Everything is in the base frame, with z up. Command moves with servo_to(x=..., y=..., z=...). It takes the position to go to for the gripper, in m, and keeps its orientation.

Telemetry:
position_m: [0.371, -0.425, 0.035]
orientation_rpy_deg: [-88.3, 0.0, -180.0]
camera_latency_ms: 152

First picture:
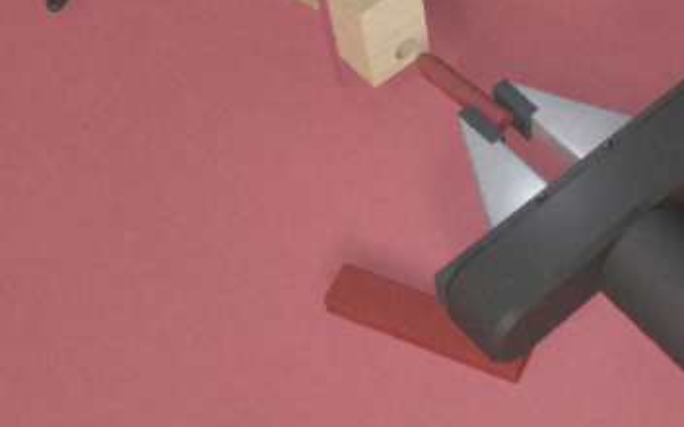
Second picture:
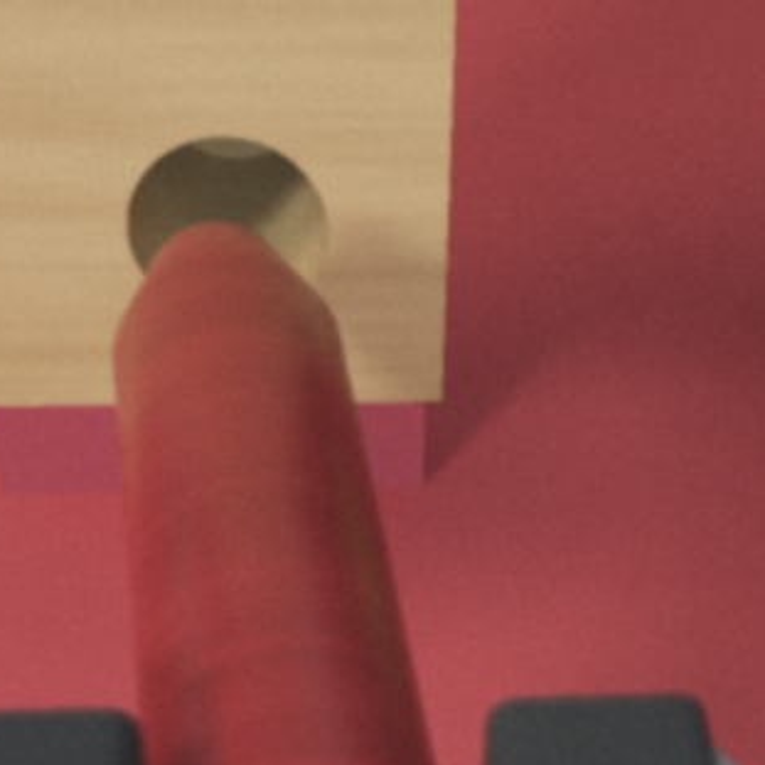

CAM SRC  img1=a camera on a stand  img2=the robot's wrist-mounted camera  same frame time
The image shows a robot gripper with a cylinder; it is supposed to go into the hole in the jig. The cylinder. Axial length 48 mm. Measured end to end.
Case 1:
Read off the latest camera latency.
152 ms
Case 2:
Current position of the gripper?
[0.371, -0.425, 0.035]
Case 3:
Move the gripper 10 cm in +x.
servo_to(x=0.471, y=-0.425, z=0.035)
